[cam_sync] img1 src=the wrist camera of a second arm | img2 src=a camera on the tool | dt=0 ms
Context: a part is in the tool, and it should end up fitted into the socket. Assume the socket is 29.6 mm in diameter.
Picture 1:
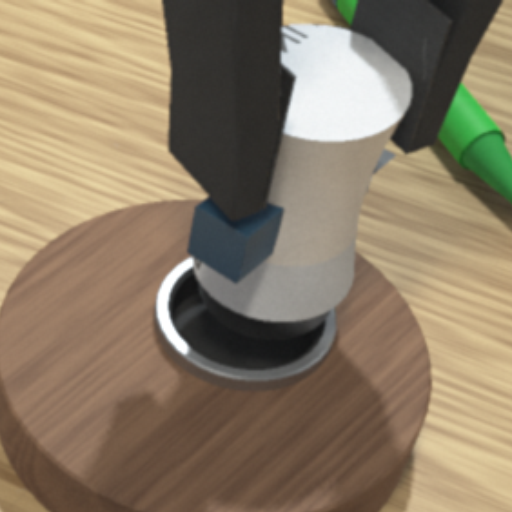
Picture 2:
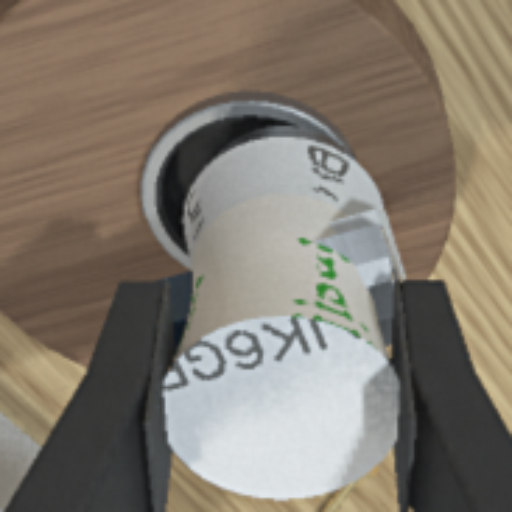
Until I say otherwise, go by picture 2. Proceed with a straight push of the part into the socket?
Not yet. Move the part 5 mm left and 2 mm away from the camera. Then guide it straight in.
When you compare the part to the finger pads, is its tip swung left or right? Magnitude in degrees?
0 degrees
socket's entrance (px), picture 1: [246, 310]
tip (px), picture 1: [265, 292]
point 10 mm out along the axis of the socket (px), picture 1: [254, 274]
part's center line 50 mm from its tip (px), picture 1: [315, 87]
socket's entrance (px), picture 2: [251, 199]
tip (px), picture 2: [284, 195]
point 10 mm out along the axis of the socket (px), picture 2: [249, 234]
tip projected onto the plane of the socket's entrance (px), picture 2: [284, 191]
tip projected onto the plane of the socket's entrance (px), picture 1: [264, 296]
